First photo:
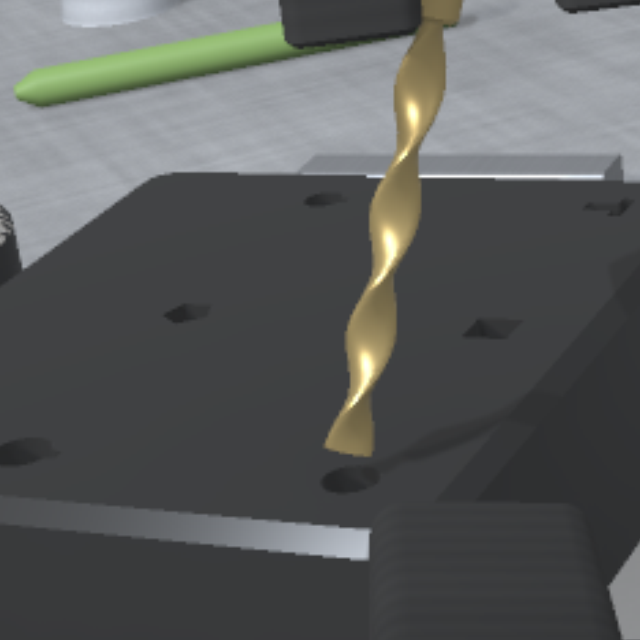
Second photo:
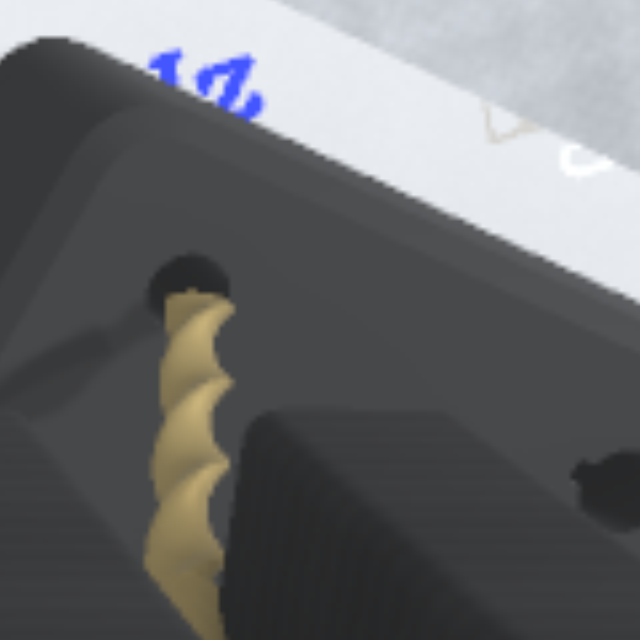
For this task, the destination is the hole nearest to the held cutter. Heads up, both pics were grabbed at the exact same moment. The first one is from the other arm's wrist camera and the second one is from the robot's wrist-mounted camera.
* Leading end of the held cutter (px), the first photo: (348, 450)
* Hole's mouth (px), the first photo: (350, 479)
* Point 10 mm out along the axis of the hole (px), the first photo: (333, 358)
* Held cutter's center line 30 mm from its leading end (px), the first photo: (426, 52)
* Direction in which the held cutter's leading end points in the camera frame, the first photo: [-0.18, 0.92, 0.34]
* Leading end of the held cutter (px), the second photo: (199, 305)
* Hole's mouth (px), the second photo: (187, 293)
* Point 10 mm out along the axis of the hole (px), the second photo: (248, 346)
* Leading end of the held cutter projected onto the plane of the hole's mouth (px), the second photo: (185, 293)
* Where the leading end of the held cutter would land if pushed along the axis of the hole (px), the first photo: (352, 479)

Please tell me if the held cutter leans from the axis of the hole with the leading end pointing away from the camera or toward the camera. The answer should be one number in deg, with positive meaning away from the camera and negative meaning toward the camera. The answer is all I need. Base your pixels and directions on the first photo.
-8.3

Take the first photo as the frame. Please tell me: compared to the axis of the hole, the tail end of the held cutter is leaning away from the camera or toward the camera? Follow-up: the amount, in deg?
Away, 8.3°

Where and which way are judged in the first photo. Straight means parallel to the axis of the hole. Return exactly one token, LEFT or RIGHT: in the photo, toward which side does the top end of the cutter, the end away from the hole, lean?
RIGHT

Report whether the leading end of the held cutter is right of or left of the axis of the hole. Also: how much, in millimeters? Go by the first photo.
Right, 0.1 mm

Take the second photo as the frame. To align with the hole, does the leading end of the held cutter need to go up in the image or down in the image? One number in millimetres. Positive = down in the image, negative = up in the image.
0.0
